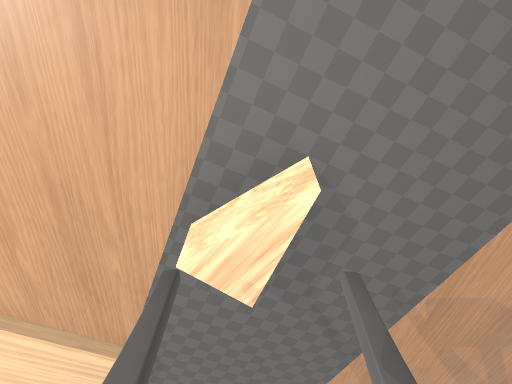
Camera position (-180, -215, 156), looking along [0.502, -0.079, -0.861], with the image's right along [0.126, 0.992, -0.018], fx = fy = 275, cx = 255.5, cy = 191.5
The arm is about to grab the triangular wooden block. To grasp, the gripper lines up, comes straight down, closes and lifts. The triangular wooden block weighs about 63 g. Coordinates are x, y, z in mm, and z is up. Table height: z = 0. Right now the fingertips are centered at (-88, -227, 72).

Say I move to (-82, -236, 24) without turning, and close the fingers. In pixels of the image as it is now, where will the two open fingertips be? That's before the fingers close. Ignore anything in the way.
(188, 223) and (305, 223)

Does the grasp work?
Yes

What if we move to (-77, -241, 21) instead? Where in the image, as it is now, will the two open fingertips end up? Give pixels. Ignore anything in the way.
(183, 227) and (296, 227)

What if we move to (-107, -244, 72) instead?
(127, 246) and (299, 248)
